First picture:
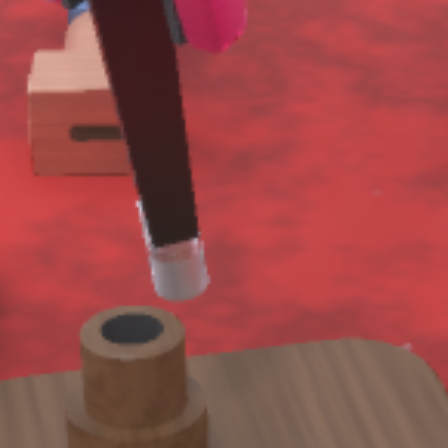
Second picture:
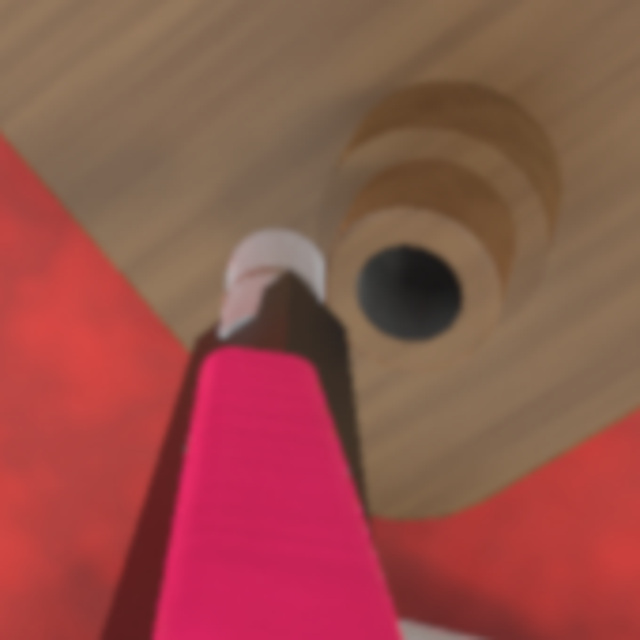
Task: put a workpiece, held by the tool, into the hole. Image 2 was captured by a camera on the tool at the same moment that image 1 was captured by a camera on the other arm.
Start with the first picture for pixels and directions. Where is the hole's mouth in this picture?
[132, 329]
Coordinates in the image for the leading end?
[182, 285]
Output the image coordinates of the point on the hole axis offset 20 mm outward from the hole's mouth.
[121, 149]
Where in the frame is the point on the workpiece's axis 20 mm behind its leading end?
[150, 122]
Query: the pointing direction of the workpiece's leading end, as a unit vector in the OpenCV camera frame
[0.09, 0.77, 0.63]
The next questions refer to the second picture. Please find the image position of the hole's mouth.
[409, 293]
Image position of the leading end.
[277, 270]
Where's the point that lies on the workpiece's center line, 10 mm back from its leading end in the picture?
[268, 352]
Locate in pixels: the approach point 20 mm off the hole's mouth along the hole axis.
[347, 457]
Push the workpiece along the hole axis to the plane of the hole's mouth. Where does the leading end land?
[283, 259]
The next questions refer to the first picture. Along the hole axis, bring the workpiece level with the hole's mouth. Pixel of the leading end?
[182, 299]
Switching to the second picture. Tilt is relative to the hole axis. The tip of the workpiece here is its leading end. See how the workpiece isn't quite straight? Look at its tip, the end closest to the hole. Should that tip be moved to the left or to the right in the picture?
Right
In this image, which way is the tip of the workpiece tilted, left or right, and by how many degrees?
Left, 10 degrees
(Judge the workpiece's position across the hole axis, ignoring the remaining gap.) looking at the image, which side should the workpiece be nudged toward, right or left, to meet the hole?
right
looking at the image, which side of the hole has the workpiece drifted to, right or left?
left
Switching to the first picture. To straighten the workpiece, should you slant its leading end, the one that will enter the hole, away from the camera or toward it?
toward
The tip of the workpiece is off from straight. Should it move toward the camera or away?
toward
